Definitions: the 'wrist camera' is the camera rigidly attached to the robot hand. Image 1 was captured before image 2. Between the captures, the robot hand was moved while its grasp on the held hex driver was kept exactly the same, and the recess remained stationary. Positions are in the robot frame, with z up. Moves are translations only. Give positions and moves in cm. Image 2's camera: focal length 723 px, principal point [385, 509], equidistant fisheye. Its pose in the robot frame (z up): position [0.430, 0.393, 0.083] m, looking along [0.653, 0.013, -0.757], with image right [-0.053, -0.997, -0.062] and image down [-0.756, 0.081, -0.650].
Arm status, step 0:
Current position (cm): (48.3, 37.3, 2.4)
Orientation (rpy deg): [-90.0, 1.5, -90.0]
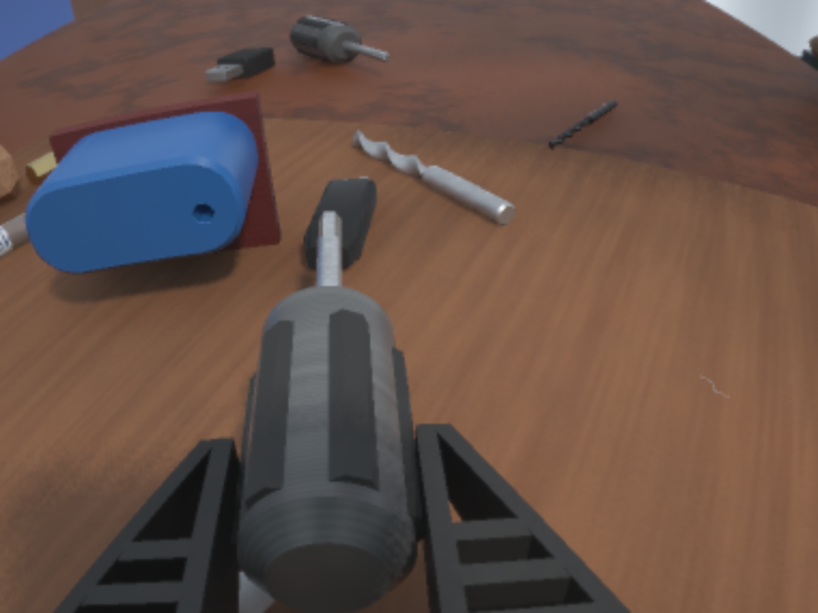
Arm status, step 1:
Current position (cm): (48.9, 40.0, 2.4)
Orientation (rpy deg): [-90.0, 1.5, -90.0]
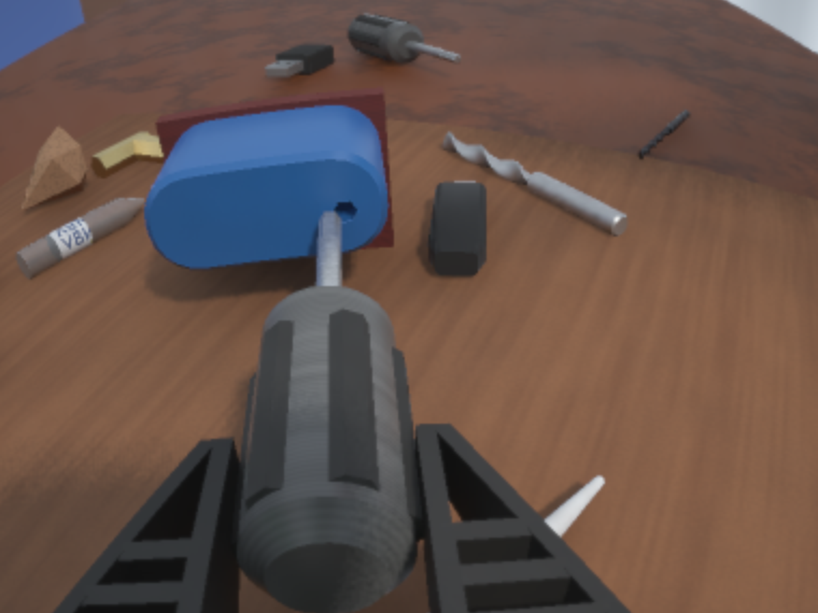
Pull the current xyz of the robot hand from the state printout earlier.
(48.9, 40.0, 2.4)
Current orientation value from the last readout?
[-90.0, 1.5, -90.0]
